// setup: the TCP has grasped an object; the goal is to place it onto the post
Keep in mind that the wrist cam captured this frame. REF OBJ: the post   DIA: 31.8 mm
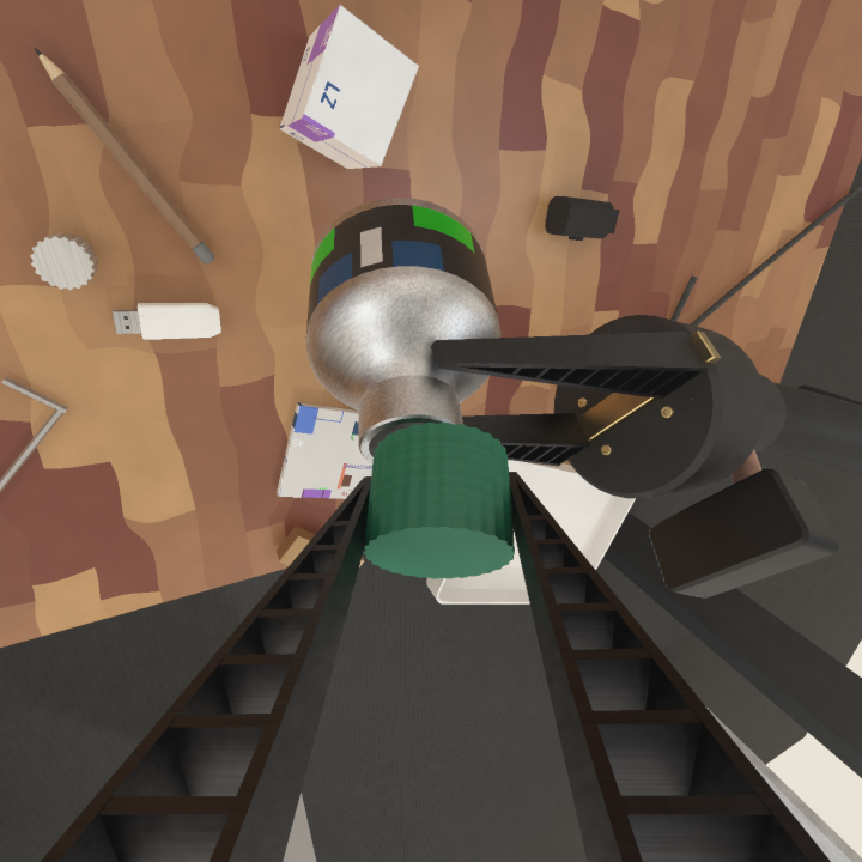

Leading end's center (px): (440, 460)
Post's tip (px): (412, 446)
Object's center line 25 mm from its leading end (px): (439, 544)
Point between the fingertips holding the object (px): (440, 486)
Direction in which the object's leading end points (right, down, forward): [0.02, -0.83, 0.56]
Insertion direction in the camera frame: [-0.08, -0.84, 0.54]

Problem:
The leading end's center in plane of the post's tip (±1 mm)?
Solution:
No
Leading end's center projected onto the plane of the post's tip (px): (438, 439)
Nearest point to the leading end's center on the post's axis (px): (413, 467)
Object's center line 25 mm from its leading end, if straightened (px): (449, 544)

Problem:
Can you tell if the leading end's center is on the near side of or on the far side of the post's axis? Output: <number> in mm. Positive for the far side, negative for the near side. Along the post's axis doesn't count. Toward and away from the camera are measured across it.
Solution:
-2.9

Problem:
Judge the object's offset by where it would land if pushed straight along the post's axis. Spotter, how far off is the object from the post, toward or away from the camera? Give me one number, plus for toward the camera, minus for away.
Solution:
+2.9 mm

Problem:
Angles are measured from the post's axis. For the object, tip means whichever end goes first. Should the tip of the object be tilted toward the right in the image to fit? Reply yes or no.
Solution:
no

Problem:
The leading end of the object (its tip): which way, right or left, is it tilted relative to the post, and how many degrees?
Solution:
Right, 6°
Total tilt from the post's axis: 6°
